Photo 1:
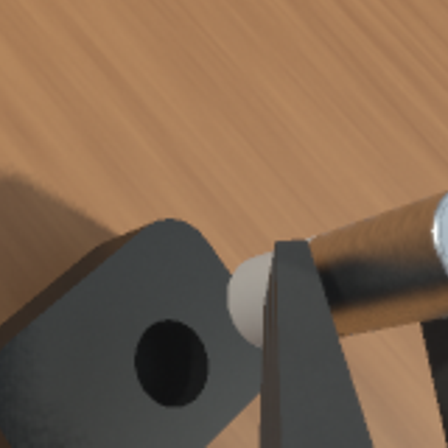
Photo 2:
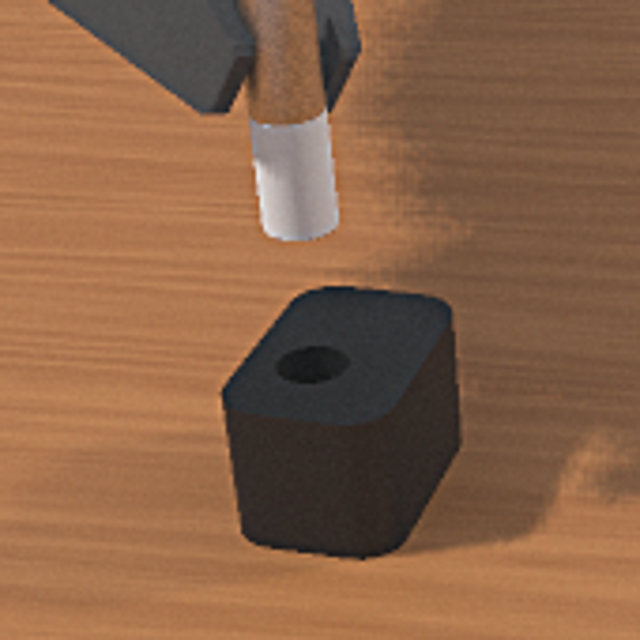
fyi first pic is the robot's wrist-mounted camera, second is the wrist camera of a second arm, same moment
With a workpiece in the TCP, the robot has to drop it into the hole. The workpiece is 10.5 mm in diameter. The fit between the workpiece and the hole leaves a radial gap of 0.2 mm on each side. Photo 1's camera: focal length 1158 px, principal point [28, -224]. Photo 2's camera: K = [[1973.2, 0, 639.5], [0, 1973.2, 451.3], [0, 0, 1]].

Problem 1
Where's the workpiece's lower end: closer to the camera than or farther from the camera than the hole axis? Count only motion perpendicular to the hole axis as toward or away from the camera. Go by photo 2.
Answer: closer
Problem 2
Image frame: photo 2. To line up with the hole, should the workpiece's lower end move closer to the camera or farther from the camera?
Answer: farther
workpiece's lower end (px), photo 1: [265, 303]
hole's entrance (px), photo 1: [171, 363]
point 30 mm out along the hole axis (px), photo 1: [267, 351]
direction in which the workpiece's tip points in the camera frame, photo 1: [-0.29, 0.50, 0.82]
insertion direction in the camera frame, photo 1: [-0.27, 0.47, 0.84]
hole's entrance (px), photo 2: [312, 364]
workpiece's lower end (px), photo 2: [301, 224]
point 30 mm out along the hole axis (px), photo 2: [291, 181]
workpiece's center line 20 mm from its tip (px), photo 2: [284, 93]
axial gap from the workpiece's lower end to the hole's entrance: 26.0 mm
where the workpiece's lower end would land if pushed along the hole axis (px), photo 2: [319, 384]
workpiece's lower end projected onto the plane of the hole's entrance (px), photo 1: [184, 319]
